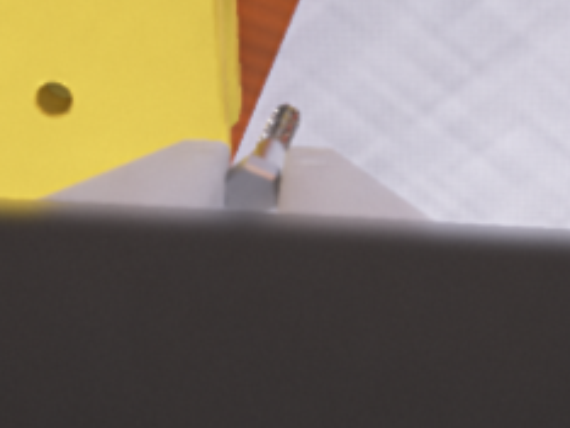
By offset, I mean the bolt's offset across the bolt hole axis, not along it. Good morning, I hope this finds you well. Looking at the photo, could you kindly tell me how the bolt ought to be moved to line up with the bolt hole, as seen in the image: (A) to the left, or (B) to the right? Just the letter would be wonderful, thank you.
A

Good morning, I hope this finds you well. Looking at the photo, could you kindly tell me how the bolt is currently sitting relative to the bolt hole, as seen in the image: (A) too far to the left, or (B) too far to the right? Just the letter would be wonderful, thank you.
B

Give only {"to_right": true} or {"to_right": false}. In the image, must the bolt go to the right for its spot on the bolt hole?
{"to_right": false}

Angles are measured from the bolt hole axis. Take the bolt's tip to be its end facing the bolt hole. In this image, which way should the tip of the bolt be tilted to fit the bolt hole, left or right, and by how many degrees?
Left, 9 degrees

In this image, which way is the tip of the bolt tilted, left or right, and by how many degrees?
Right, 9 degrees

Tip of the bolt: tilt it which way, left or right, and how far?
9° to the left

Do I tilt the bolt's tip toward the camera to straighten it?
Yes.

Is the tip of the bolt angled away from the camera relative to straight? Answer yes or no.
yes
